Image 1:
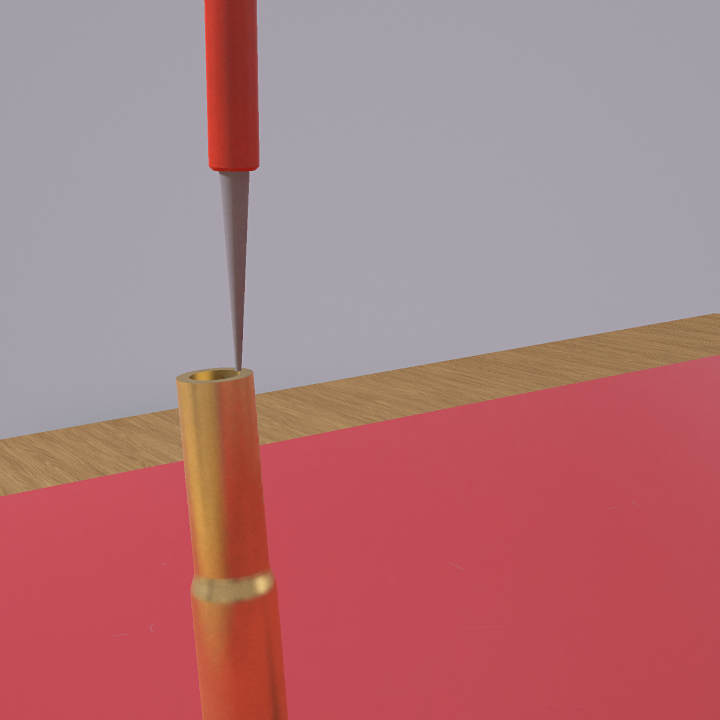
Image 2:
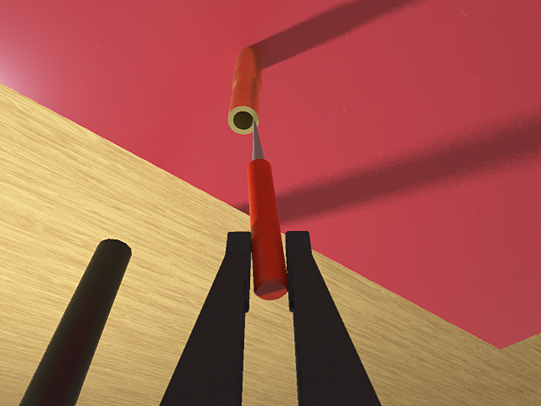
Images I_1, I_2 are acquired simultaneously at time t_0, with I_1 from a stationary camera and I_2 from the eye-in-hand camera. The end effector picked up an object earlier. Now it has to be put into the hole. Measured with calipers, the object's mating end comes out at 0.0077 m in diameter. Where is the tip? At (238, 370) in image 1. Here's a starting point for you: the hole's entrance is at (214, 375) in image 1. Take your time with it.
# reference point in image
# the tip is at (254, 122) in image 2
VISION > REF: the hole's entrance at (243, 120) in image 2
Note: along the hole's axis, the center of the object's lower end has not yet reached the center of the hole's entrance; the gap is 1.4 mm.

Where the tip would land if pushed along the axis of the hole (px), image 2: (254, 121)
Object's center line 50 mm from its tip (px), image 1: (234, 175)
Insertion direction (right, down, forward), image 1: [0.07, 0.98, 0.20]
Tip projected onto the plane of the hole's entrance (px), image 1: (238, 376)
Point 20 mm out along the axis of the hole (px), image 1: (207, 299)
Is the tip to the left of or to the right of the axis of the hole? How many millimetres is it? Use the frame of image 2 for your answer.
Right, 7.5 mm
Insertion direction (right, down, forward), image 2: [-0.01, -0.64, 0.77]
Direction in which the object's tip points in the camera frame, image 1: [0.00, 0.98, 0.22]
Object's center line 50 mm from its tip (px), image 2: (259, 166)
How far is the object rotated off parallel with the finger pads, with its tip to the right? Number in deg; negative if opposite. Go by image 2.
-4
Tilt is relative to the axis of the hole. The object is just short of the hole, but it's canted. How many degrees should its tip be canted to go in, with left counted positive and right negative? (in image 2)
-4°
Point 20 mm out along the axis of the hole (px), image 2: (241, 136)
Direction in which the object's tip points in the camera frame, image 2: [-0.08, -0.64, 0.77]
